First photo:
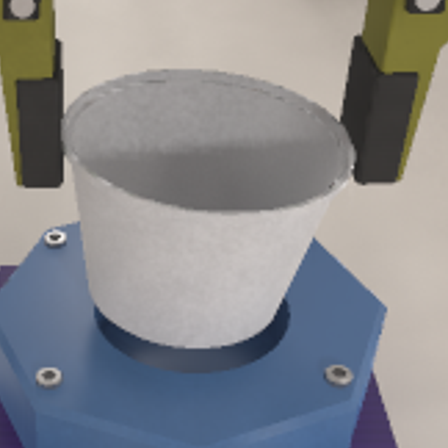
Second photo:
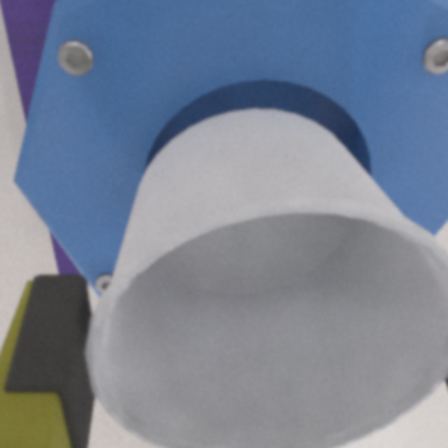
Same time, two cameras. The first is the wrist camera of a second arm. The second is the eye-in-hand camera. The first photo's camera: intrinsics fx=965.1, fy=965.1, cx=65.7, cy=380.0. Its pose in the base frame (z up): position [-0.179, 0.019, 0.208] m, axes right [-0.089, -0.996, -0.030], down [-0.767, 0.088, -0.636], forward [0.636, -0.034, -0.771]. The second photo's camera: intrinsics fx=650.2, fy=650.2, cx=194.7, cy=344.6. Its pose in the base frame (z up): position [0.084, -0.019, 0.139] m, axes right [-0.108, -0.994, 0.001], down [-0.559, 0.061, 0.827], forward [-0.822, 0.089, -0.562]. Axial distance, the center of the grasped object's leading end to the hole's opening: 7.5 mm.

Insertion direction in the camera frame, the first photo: [0.03, 0.73, 0.68]
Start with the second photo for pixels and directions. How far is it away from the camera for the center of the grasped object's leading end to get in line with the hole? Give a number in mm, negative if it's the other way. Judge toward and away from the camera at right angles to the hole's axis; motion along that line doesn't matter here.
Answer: -0.5
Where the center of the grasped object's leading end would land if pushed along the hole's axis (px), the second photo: (245, 192)
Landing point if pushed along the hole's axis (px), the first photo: (181, 309)
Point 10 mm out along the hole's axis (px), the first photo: (193, 275)
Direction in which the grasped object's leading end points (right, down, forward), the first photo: [-0.04, 0.73, 0.68]
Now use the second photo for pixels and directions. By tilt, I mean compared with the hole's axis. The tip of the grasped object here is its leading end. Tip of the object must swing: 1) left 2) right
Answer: 2
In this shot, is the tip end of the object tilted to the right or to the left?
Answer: It's tilted to the left.
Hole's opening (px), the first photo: (190, 307)
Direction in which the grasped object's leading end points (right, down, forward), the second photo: [-0.07, -0.74, 0.67]
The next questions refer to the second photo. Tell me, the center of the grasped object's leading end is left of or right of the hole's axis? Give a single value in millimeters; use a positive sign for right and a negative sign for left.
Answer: -2.4
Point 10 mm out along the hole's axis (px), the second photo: (259, 218)
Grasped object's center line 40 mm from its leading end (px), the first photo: (206, 137)
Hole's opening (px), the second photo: (256, 189)
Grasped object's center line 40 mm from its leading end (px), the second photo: (276, 358)
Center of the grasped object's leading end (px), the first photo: (183, 285)
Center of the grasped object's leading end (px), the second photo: (247, 213)
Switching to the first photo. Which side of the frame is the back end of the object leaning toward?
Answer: Right
